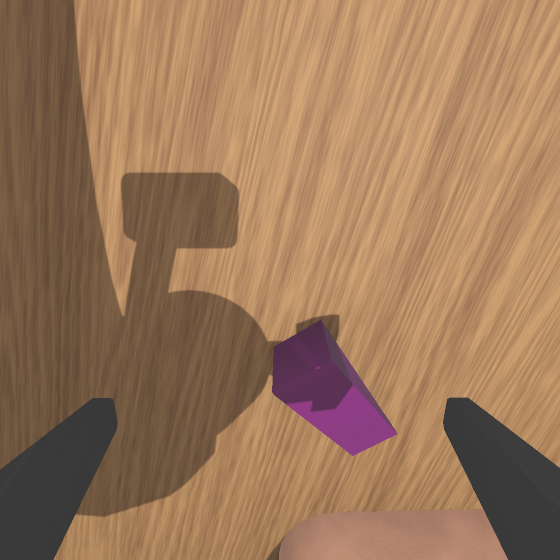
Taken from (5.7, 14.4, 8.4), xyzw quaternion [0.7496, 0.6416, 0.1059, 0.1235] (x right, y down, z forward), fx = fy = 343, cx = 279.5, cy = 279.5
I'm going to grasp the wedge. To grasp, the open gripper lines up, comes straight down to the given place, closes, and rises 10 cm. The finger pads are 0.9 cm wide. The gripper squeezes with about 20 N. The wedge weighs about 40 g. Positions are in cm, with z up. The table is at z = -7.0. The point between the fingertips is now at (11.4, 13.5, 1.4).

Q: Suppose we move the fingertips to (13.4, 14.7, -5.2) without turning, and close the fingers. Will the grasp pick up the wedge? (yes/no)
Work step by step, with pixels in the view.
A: Open fingertips: (222, 342) and (404, 342)
Their height above the table: 1.8 cm
Way in: clear.
The fingers overlap it by 1.8 cm from their tips.
They meet a corner or a slope.
That's too steep for friction to hold.
Answer: no
